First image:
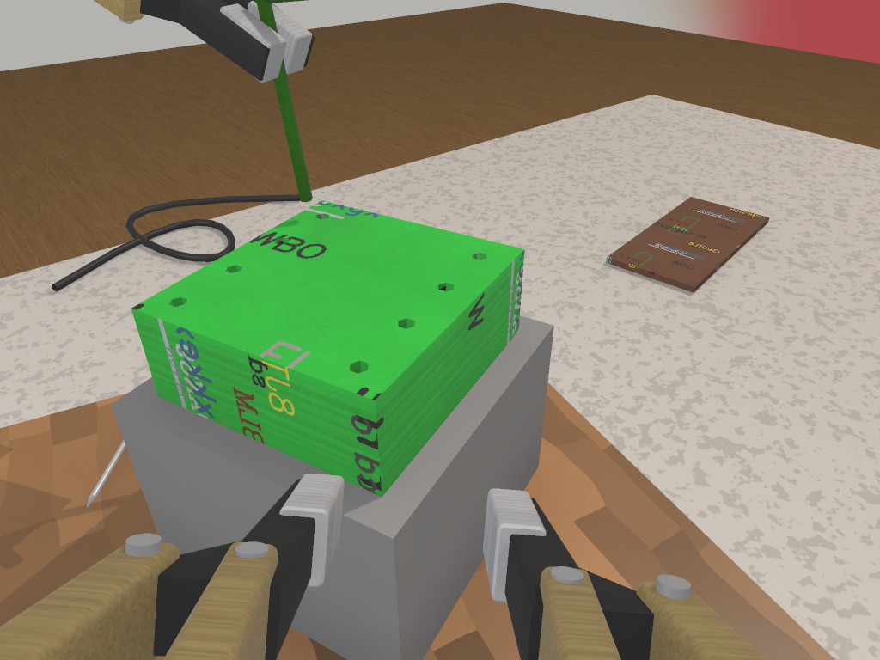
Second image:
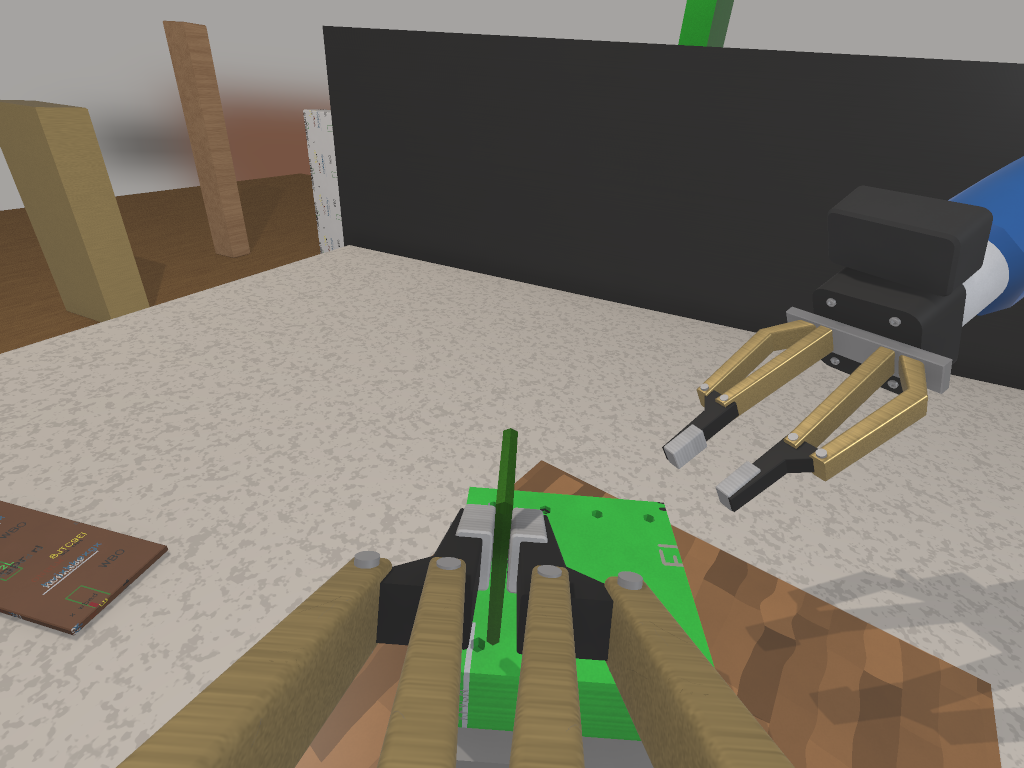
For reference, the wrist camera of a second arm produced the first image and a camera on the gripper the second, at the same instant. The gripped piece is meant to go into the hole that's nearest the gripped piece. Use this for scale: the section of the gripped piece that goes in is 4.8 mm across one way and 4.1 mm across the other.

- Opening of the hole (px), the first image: (322, 216)
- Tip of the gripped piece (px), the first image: (306, 200)
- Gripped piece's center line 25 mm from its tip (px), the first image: (291, 131)
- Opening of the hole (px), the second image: (477, 644)
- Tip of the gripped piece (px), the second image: (493, 638)
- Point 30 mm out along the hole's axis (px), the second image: (481, 585)
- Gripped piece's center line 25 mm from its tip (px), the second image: (496, 596)
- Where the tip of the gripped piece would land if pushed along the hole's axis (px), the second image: (491, 652)
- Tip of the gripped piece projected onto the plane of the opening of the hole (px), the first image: (309, 219)
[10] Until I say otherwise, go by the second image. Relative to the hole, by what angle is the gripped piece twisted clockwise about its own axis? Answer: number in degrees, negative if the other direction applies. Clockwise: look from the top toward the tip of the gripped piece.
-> 0.0
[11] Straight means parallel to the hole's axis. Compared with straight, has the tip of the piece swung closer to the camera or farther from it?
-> farther
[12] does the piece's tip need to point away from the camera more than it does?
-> no
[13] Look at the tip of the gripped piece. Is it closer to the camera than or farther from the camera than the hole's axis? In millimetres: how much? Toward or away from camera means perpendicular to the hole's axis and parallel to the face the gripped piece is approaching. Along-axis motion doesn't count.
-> 2.6 mm closer
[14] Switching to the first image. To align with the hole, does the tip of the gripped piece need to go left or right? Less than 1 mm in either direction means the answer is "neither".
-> Right
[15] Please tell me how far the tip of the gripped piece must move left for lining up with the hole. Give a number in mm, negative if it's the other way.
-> -5.1
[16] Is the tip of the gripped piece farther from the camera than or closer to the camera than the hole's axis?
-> Closer
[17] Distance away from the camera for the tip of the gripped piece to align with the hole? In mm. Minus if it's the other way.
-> 2.1
